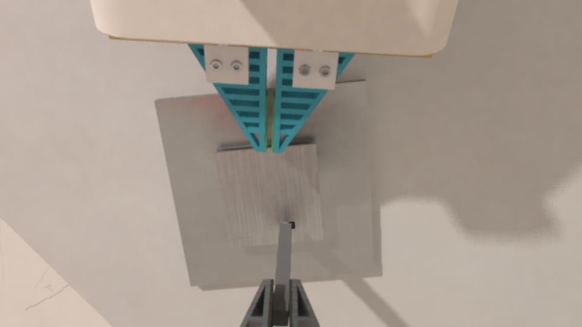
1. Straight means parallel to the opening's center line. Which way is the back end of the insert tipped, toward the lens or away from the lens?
Away from the lens
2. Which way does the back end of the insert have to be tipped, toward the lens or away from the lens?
Toward the lens
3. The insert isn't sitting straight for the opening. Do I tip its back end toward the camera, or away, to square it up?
Toward
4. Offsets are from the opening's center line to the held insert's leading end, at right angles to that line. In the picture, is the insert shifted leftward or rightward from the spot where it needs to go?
It's shifted leftward.
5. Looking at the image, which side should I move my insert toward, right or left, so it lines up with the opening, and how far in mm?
Right, 3 mm
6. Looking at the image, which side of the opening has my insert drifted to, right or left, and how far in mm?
Left, 3 mm
